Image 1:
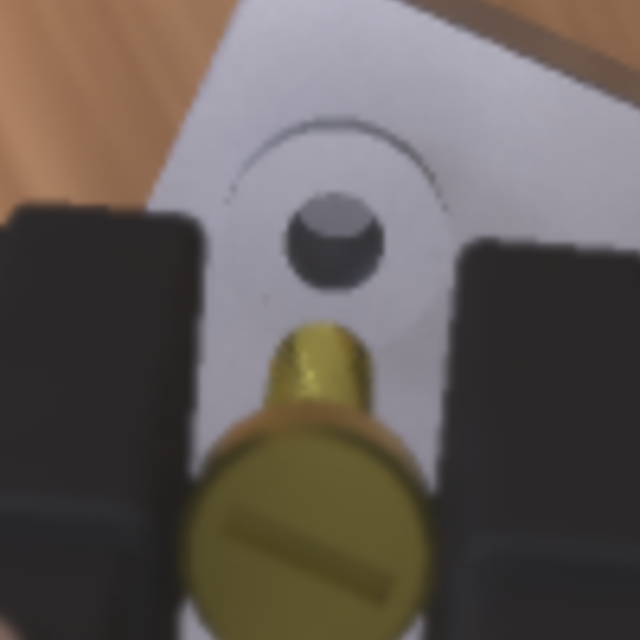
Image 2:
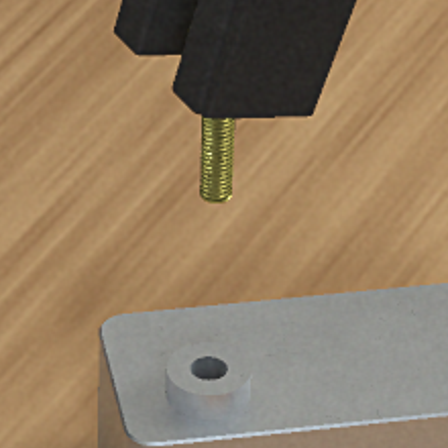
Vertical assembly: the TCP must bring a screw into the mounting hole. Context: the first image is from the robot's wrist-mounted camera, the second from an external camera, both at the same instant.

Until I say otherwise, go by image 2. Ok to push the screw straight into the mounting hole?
Yes. It's lined up and straight, so guide it straight in.
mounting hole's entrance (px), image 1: (334, 242)
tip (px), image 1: (321, 372)
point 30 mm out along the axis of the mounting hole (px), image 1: (327, 333)
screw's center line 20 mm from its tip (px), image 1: (314, 463)
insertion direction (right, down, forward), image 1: [0.02, 0.00, 1.00]
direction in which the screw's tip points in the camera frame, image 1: [0.02, 0.00, 1.00]
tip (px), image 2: (215, 195)
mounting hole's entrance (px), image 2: (208, 368)
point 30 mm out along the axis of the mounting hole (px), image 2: (213, 239)
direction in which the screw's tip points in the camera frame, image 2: [-0.05, 0.81, 0.59]
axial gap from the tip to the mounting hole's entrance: 40.0 mm
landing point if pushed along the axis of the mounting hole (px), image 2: (209, 368)
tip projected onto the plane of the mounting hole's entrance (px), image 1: (332, 243)
